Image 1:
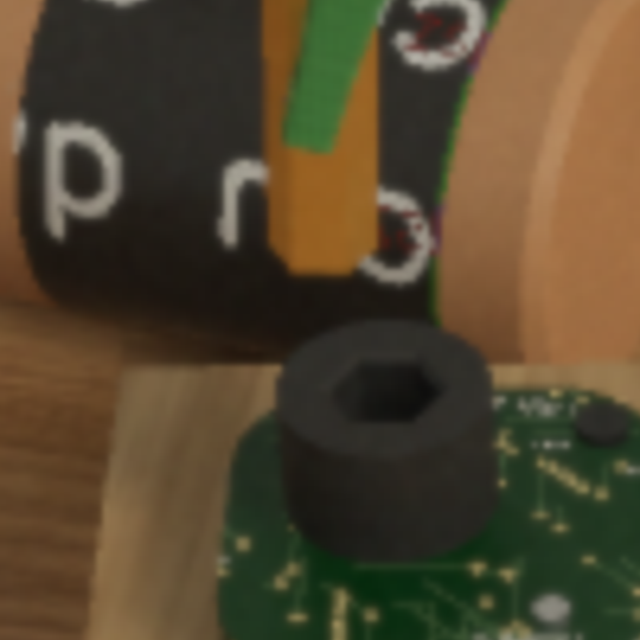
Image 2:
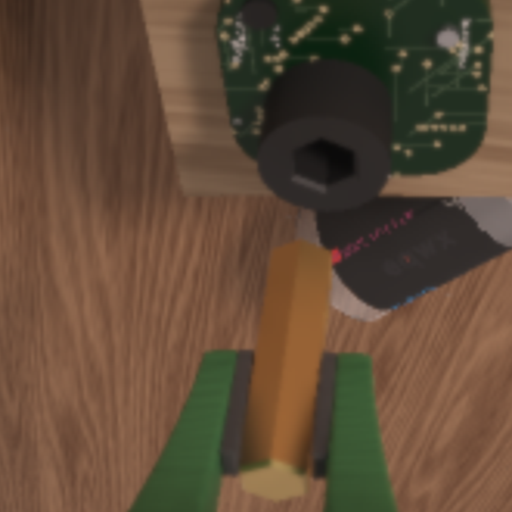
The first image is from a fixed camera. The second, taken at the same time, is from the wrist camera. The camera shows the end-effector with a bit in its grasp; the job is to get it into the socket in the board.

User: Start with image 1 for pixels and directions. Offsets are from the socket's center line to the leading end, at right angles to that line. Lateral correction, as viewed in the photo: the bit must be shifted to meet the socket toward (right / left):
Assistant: Right

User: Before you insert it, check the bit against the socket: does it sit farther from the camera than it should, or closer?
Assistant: Farther

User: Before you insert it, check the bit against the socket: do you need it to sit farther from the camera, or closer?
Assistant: Closer
